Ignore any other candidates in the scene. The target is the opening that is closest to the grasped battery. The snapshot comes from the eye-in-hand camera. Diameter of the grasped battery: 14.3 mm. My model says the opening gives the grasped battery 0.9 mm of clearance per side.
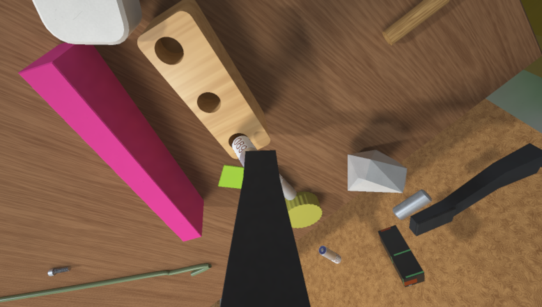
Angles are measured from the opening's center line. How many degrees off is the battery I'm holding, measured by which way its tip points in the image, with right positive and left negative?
-15°

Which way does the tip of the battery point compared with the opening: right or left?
Left

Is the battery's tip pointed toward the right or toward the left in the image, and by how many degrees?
Toward the left, 15°

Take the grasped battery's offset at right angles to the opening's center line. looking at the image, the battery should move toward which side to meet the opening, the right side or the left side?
the left side

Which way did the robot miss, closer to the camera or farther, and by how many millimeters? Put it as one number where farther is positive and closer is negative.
-3 mm

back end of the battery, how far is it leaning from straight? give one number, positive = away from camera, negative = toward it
-8°
